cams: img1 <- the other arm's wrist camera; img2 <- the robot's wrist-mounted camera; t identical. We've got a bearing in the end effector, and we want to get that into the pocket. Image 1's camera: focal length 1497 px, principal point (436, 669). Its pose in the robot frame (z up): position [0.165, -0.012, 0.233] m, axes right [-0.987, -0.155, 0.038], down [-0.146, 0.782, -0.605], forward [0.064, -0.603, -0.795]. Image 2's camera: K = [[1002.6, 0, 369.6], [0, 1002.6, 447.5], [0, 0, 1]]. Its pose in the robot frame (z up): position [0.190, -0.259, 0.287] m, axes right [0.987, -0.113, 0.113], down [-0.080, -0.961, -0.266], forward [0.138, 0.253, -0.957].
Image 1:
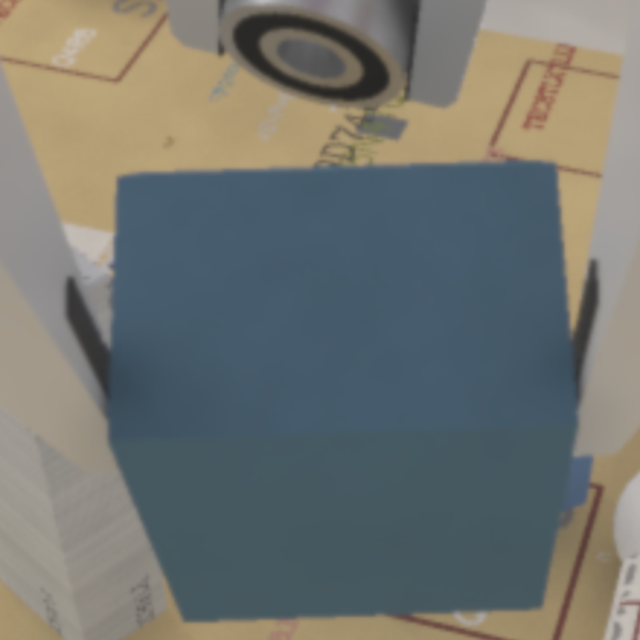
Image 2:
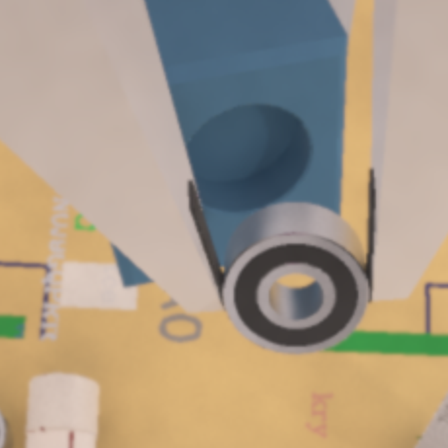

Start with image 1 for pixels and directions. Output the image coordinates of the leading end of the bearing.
(311, 58)
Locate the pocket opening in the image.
(316, 272)
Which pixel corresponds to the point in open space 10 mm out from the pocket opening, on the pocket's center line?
(315, 203)
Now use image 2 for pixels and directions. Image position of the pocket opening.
(247, 162)
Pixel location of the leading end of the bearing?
(295, 265)
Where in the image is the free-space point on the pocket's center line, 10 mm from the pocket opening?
(262, 198)
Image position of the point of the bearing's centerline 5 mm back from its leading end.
(295, 281)
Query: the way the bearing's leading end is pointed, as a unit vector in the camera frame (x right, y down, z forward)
[-0.07, -0.68, 0.73]
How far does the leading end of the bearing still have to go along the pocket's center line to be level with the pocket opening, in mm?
29.9 mm
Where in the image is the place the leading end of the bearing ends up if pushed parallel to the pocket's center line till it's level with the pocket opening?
(247, 151)
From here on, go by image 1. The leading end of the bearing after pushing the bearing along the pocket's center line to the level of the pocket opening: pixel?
(315, 260)
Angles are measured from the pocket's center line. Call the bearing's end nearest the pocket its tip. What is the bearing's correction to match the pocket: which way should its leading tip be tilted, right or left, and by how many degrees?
Right, 15 degrees
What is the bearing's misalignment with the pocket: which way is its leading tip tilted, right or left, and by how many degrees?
Left, 15 degrees
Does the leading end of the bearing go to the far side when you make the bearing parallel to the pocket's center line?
No
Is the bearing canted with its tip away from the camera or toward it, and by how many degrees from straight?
Tip away from the camera, 15°
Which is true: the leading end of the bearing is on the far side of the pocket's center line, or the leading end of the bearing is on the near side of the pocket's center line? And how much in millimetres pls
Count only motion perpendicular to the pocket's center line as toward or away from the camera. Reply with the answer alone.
2.6 mm to the near side
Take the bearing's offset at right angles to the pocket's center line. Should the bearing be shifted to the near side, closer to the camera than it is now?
No
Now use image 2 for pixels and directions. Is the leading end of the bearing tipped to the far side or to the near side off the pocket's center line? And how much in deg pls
18 degrees to the far side
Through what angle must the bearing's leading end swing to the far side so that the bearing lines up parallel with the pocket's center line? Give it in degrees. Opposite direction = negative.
-18
